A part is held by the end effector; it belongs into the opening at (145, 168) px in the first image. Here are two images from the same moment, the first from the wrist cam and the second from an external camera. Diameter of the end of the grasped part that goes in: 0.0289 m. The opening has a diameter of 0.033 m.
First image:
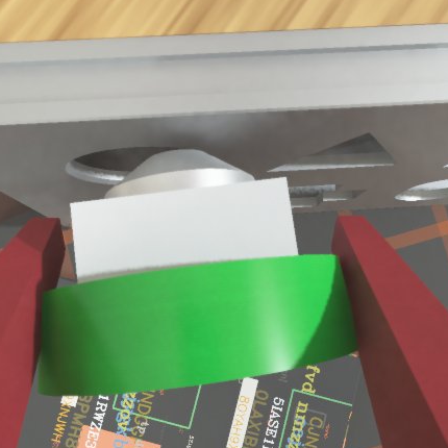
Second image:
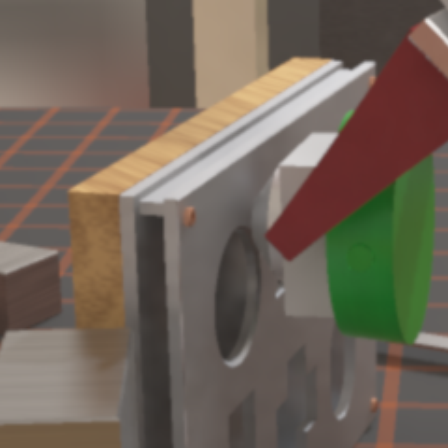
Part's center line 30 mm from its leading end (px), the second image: (376, 224)
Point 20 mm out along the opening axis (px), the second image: (316, 302)
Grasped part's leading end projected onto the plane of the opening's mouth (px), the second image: (247, 220)
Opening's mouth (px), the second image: (238, 296)
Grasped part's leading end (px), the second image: (257, 221)

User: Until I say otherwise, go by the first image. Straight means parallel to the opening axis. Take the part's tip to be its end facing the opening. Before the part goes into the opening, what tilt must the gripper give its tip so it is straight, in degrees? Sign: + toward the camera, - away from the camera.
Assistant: +2°

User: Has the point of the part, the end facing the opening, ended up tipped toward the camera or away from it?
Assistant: Away from it
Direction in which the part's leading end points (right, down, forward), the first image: [-0.13, -0.98, 0.15]
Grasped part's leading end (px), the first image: (176, 159)
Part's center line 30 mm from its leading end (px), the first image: (195, 312)

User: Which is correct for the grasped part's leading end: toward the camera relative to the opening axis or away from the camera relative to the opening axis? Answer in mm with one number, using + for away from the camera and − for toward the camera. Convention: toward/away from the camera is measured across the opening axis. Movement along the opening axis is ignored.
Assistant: -18
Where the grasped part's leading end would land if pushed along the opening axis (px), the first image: (175, 145)
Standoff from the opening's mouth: 3 mm
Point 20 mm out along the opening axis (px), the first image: (149, 256)

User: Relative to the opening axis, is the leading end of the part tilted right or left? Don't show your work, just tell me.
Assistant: Left
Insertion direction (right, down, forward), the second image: [-0.96, -0.08, 0.26]

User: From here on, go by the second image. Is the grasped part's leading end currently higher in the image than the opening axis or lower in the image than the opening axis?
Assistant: Higher

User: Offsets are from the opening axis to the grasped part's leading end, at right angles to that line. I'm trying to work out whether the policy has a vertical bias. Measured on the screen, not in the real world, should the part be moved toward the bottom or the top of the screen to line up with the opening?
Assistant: Bottom

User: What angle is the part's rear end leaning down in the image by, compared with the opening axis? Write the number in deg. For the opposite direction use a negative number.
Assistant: -2

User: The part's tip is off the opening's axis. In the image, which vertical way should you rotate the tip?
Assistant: Up
